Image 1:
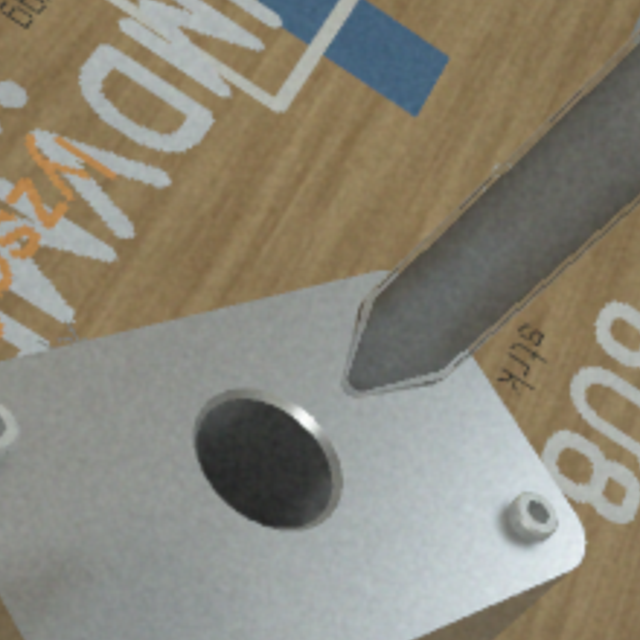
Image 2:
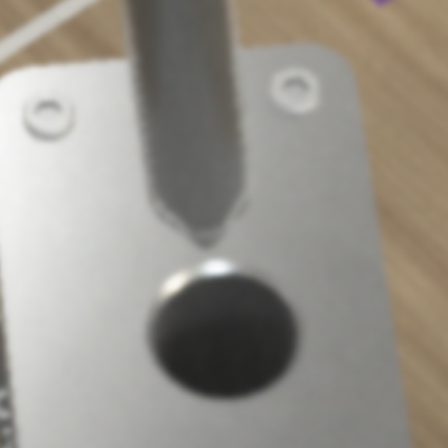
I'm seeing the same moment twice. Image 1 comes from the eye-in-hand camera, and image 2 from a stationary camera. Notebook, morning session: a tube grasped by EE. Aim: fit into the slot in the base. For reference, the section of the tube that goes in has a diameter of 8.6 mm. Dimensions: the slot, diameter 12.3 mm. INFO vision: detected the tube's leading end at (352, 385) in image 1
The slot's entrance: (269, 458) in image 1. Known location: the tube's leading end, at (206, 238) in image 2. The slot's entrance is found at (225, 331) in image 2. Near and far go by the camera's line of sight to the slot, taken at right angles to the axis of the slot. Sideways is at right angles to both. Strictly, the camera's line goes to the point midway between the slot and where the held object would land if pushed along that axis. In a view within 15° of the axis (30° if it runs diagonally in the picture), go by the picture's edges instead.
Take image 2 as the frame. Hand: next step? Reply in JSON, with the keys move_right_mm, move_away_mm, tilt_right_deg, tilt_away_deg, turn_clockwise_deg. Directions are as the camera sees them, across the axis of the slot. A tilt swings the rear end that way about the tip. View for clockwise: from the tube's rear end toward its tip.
{"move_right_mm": 1.7, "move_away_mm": -1.0, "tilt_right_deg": 4, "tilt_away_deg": -1, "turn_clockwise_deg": 0}
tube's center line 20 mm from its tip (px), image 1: (500, 248)
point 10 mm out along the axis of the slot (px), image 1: (331, 390)
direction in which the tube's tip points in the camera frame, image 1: [-0.60, 0.52, 0.61]
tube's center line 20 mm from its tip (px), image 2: (189, 99)
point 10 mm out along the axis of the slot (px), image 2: (226, 270)
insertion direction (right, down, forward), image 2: [0.01, 0.45, 0.89]
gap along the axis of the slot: 13.4 mm
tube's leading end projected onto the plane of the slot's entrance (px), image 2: (205, 320)
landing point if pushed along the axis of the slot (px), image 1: (267, 478)
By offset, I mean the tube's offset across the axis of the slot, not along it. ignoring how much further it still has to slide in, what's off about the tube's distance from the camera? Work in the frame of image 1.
it's too close
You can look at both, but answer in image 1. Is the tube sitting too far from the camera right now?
No
